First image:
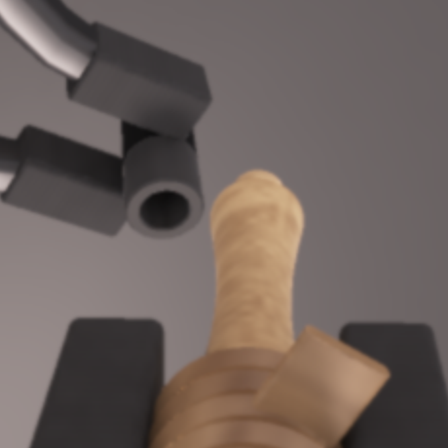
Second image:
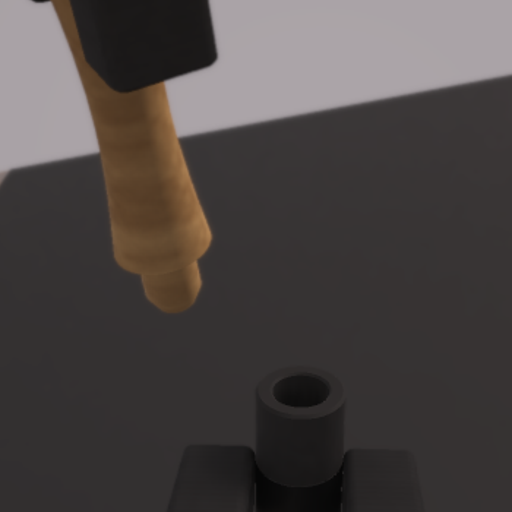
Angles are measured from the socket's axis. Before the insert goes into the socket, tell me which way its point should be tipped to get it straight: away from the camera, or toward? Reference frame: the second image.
Toward
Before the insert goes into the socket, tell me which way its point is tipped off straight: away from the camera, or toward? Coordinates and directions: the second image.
Away
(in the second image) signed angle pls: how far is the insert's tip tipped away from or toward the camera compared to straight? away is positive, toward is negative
+14.1°
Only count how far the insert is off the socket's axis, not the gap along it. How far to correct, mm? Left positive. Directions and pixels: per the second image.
-16.9 mm
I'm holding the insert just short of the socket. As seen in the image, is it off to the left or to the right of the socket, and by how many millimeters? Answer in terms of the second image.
To the left, 16.9 mm
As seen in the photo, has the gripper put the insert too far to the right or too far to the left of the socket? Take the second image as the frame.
It has put it too far to the left.
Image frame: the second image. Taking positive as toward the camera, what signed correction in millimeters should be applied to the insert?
+6.3 mm
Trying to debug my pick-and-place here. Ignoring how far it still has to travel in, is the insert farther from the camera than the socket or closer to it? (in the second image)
Farther
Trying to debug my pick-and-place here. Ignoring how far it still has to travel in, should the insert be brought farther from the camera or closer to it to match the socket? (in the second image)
Closer
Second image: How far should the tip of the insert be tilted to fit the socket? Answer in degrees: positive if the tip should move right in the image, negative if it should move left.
-7.5°
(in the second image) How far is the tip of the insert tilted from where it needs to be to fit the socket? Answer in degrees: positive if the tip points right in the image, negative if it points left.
+7.5°
